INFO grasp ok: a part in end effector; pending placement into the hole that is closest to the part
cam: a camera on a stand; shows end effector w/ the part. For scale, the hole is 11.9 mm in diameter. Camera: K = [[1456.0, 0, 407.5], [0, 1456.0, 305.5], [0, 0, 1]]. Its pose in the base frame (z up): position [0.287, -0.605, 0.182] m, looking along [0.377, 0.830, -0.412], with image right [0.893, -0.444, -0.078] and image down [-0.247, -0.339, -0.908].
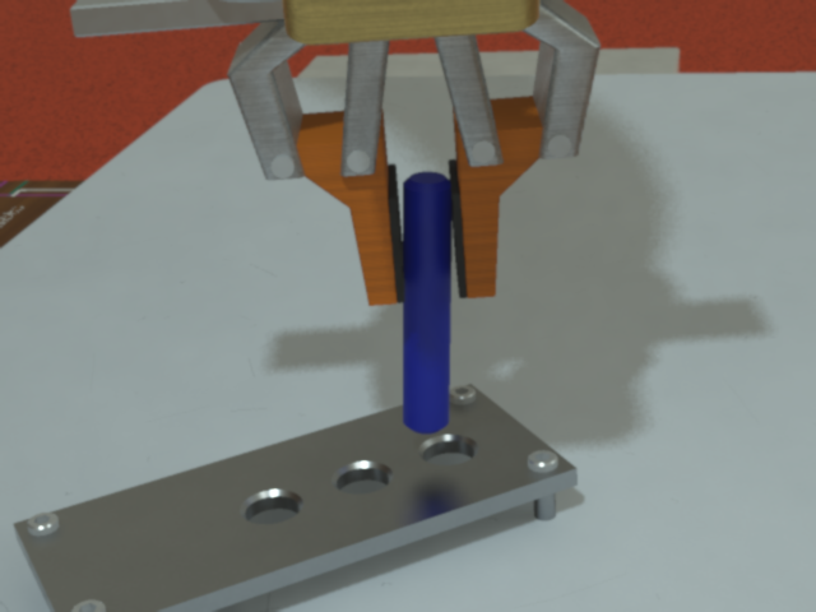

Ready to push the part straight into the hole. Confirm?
Not yet. Swing the part's upper end 5° left, pivoting on its lower end. Move the part 4.7 mm right and 2.9 mm away from the camera. Then push it straight in.
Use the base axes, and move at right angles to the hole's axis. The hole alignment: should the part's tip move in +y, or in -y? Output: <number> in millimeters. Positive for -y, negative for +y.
-0.6
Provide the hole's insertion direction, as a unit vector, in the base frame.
[0.00, 0.00, -1.00]
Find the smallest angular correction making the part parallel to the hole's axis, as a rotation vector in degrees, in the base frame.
[-2, -4, 0]
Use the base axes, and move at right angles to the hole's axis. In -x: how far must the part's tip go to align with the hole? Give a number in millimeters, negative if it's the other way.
-5.5
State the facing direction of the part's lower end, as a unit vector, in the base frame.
[-0.07, 0.04, -1.00]
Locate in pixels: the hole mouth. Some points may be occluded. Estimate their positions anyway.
[448, 449]
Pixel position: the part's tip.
[425, 425]
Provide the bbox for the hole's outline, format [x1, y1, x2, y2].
[422, 436, 474, 463]
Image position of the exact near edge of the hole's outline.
[449, 462]
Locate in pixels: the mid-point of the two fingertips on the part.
[430, 280]
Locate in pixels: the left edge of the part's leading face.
[409, 426]
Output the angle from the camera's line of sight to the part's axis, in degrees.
61°
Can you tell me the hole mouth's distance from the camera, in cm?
33.7 cm
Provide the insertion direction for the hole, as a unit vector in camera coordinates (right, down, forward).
[0.08, 0.91, 0.41]
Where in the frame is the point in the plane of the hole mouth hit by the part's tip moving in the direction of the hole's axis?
[428, 457]
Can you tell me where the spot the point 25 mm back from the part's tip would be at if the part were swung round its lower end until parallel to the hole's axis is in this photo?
[417, 326]
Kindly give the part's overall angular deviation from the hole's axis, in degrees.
5°
